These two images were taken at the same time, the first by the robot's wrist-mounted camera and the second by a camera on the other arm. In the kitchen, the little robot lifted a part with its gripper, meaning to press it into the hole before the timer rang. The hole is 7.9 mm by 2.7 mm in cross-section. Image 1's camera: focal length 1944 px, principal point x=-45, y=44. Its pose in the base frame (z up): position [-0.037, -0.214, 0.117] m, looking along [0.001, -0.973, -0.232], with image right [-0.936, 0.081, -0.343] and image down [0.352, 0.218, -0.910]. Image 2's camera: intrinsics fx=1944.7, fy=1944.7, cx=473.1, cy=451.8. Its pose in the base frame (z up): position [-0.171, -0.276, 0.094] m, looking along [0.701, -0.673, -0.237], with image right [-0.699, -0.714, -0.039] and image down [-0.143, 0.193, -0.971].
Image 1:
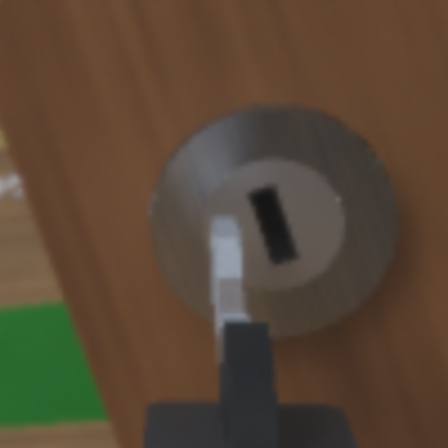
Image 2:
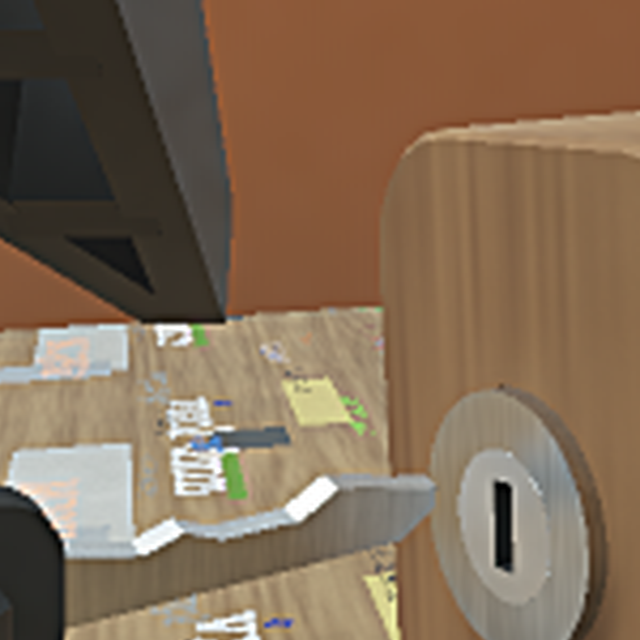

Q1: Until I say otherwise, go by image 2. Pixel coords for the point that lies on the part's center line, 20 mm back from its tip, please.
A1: x=214, y=545
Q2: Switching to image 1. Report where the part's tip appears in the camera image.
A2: x=223, y=227
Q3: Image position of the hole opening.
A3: x=273, y=225
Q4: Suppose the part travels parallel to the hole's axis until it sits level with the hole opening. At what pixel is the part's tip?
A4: x=220, y=209
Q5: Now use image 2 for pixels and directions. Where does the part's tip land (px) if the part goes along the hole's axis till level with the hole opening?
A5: x=474, y=482
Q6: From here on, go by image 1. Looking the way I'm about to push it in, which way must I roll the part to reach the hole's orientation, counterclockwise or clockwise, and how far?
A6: Counterclockwise, 19°.
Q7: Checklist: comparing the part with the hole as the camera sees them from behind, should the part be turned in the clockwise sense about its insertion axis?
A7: No
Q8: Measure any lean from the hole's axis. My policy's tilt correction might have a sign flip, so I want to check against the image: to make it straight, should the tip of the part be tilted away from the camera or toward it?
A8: The tip should be tilted away from the camera.
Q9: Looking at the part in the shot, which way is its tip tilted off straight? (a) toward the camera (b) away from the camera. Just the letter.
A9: a
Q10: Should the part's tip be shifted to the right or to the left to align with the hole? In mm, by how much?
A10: 4.6 mm right
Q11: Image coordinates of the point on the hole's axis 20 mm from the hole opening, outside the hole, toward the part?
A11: x=291, y=311
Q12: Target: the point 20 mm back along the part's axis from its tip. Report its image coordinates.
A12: x=232, y=326
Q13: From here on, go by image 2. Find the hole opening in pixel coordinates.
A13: x=503, y=526
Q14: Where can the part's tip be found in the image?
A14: x=428, y=491
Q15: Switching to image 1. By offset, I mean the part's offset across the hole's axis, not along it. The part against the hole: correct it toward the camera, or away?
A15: away
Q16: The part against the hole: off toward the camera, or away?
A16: toward the camera
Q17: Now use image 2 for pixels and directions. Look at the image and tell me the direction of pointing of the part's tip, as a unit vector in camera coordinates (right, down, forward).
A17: [0.84, -0.20, 0.51]
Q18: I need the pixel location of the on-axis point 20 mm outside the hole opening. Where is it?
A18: x=296, y=573
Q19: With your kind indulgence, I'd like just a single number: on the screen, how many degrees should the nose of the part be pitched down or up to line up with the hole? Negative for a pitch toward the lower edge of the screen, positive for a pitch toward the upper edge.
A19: -2°
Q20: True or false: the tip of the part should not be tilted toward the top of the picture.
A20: True
